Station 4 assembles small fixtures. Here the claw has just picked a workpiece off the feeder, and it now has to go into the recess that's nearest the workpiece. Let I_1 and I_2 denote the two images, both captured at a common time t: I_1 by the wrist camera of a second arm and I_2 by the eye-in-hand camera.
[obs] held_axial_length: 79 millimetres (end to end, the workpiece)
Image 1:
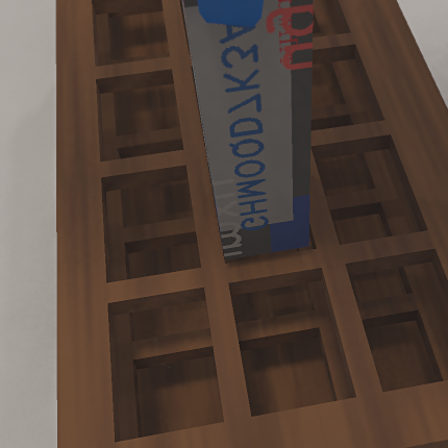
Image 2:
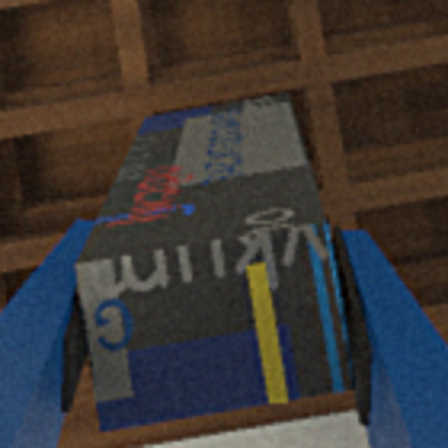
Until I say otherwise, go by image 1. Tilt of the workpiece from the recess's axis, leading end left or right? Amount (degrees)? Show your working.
Leading end at [256, 203]
30 mm back along its center line: [246, 84]
If it were straight, that would be at [246, 83]
The difference has a component of 0.1 px left
At about 6.13 px/mm, that's 0.1 / 6.13 = 0.0 mm
Its back end leans asin(0.0 / 30) = 0° that way
Answer: 0 degrees

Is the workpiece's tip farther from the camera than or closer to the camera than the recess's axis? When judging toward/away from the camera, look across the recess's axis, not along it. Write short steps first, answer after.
Image 1: leading end at [256, 203], recess at [259, 203]
Image 2: leading end at [224, 151], recess at [238, 150]
Let g be the gap along the axis, d the offset away from image 1's camera, and s the offset to the right in image 1
s ≈ -0.6 mm
In image 1 it looks 0.0 mm out along the axis: 0.65 g + 0.76 d = 0.0
In image 2 it looks -2.4 mm across the axis (right is positive): 1.0 d + 0.04 s = -2.4
Solving: g = 2.8 mm, d = -2.4 mm
Answer: closer

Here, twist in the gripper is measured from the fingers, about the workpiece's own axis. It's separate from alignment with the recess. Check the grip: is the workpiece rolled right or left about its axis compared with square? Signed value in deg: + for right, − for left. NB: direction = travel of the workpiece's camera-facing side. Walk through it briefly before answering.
Across its leading end, its midline runs from [216, 209] to [296, 197]
Square in the fingers, that would run from [215, 203] to [296, 203]
So it's rolled about 12° right
Answer: 12

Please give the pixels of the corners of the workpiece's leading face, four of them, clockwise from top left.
[208, 163], [284, 151], [309, 247], [225, 261]

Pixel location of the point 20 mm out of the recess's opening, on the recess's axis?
[253, 130]

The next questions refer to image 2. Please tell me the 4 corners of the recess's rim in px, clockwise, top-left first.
[154, 112], [305, 86], [323, 189], [170, 215]

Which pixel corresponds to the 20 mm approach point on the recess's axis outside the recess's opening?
[239, 178]

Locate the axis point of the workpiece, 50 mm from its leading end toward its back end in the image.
[219, 238]

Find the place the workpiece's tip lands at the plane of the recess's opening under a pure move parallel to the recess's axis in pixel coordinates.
[224, 148]

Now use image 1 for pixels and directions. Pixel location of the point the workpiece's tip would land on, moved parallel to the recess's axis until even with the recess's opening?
[257, 212]

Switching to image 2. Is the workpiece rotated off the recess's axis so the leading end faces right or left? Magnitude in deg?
0 degrees
